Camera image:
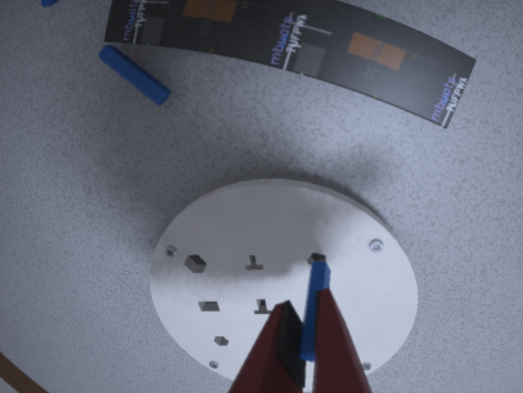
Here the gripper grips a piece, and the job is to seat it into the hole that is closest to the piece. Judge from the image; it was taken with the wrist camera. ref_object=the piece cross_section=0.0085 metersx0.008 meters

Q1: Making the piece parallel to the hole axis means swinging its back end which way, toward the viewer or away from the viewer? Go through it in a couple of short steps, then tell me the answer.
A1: If it were straight, the piece would be seen about 35° from end-on
It's seen about 46° from end-on
Its back end leans 46 - 35 = 11° away from the viewer, so its leading end points toward the viewer
So: toward
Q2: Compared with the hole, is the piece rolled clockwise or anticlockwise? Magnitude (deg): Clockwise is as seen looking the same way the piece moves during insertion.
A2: anticlockwise, 19°
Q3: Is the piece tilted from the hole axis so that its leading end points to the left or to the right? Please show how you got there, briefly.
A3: Leading end at (320, 267)
30 mm back along its center line: (313, 330)
If it were straight, that would be at (318, 320)
The difference has a component of 4.5 px to the left
At about 3.01 px/mm, that's 4.5 / 3.01 = 1.5 mm
Its back end leans asin(1.5 / 30) = 3° that way, so its leading end points to the right
So: right
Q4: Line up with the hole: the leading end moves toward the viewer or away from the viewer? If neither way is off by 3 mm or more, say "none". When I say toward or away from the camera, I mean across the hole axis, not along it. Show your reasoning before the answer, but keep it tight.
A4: Leading end at (320, 267), hole at (317, 261)
Gap along the axis ≈ 10.9 mm
Pushed straight in, it lands at (320, 252)
Its miss has a component of 9.0 px toward the viewer
Scale that way ≈ 1.93 px/mm
Offset = 9.0 / 1.93 = 4.7 mm
So: away
